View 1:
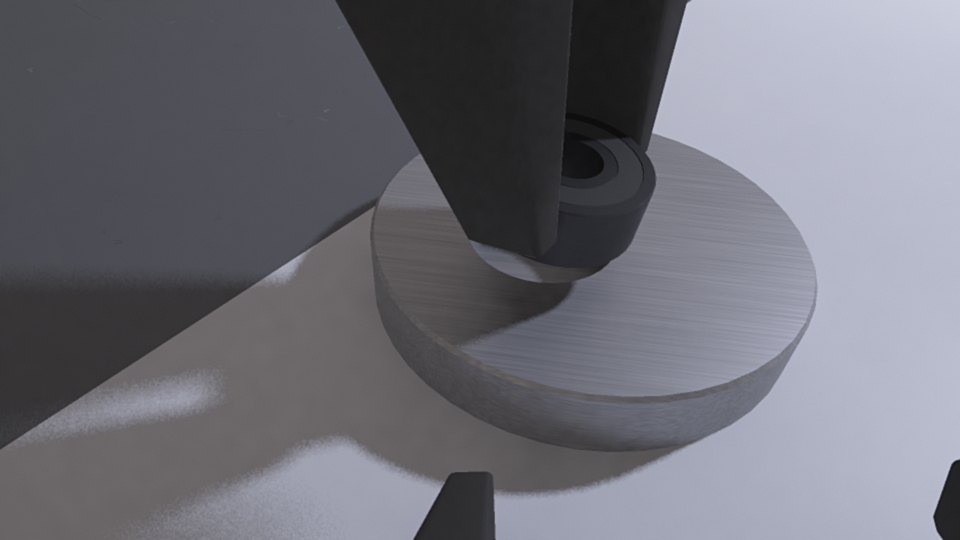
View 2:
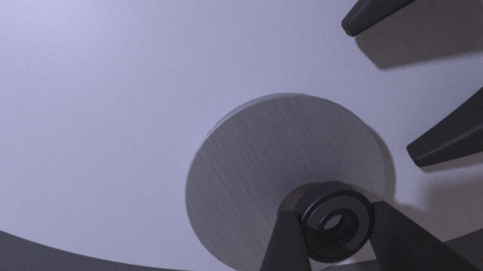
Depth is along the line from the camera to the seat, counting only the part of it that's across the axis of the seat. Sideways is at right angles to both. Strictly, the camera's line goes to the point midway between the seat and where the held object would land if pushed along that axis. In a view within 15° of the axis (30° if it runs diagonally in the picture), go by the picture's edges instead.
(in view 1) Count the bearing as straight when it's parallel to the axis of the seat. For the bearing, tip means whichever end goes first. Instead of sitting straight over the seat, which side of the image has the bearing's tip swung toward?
Left

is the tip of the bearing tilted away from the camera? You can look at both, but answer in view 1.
yes

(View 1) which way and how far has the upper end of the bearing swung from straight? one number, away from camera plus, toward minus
-4°

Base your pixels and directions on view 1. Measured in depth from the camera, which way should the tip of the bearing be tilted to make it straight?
Toward the camera

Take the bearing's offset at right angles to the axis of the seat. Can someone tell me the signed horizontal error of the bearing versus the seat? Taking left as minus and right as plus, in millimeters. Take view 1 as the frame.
+2.0 mm

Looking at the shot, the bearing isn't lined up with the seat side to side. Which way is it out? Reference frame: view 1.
Right

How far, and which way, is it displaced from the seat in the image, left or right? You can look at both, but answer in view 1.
2.0 mm right

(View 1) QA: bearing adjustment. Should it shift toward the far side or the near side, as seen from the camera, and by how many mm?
Far side, 5.5 mm
